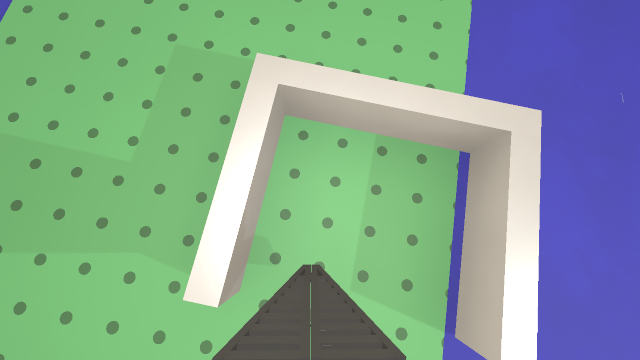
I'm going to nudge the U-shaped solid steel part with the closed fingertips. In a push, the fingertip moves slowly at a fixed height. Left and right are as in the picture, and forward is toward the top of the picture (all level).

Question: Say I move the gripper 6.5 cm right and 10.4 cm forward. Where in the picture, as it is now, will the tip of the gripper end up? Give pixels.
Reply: (420, 91)

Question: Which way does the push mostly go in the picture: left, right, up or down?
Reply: up

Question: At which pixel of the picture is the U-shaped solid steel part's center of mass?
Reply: (377, 169)

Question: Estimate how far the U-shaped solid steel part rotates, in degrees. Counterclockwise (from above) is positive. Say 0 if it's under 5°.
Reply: 0

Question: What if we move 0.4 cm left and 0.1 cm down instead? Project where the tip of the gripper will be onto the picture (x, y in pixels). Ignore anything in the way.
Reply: (302, 275)

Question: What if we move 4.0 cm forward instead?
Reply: (311, 197)
